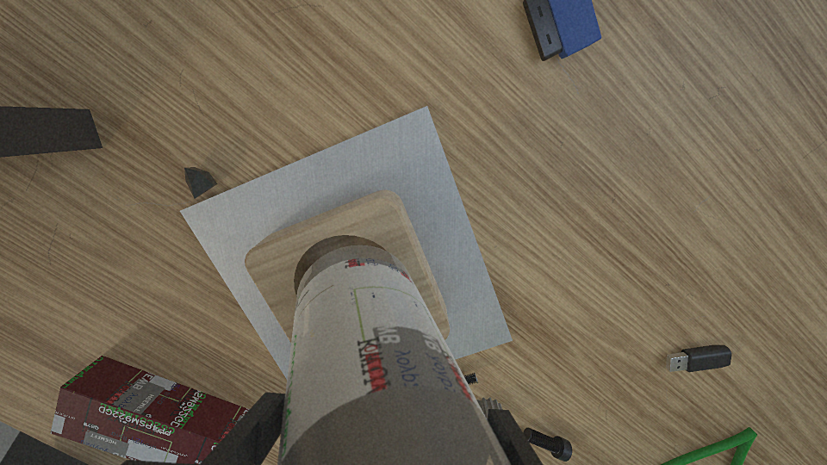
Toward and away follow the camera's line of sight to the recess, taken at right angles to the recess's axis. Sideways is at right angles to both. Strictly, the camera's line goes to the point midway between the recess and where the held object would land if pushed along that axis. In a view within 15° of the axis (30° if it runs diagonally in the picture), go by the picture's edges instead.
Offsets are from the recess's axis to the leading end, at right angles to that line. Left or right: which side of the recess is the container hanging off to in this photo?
right
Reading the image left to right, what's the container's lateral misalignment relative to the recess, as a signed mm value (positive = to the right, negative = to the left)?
+5.6 mm
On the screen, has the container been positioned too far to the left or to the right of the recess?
It has been positioned too far to the right.
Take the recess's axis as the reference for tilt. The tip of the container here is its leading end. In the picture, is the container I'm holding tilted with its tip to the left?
Yes
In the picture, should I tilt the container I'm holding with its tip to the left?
No
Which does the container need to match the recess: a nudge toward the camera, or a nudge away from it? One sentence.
It needs a nudge away from the camera.
